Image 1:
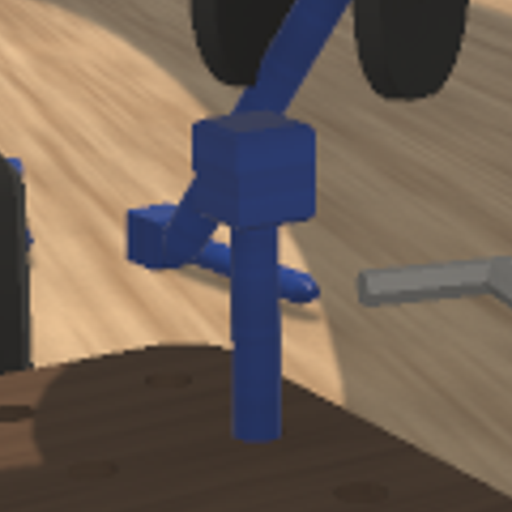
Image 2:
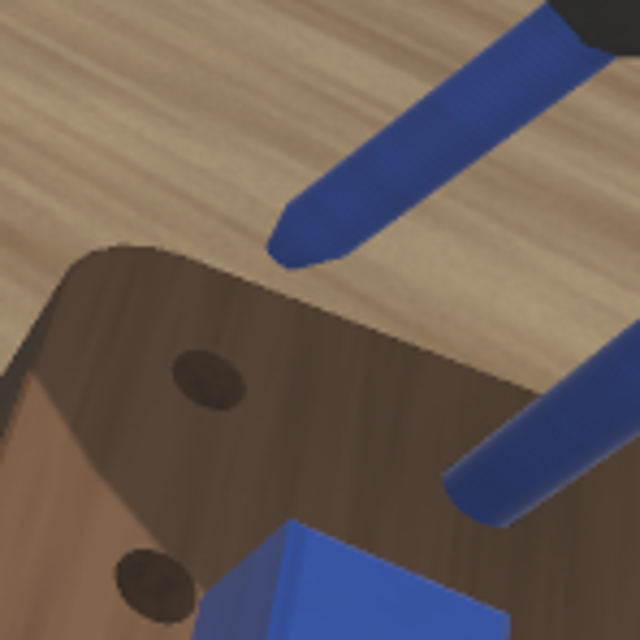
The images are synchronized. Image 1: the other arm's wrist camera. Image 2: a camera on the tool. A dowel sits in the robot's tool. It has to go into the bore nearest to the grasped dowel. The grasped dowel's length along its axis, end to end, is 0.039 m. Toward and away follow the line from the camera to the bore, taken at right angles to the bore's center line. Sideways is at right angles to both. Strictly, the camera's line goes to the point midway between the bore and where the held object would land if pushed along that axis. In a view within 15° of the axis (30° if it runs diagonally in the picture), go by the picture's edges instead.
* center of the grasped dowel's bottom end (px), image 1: (170, 262)
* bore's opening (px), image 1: (168, 380)
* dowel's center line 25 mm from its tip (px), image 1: (308, 26)
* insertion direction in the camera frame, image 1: [0.02, 0.97, 0.26]
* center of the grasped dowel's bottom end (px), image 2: (278, 257)
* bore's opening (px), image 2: (208, 379)
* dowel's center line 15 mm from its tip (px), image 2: (532, 66)
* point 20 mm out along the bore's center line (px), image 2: (388, 170)
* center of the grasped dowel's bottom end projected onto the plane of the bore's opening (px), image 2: (195, 359)
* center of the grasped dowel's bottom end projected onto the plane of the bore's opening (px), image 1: (173, 374)
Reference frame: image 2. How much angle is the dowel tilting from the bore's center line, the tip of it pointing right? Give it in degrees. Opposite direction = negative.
-12
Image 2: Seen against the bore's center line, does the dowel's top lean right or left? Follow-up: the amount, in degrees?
right, 12°
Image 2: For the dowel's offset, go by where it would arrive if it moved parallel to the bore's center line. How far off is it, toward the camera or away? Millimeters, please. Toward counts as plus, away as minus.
-1 mm
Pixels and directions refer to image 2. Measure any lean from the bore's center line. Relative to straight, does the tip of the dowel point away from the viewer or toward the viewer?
toward
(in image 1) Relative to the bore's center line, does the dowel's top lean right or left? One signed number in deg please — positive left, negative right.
-29
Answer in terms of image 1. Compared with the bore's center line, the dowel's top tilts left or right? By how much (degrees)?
right, 29°
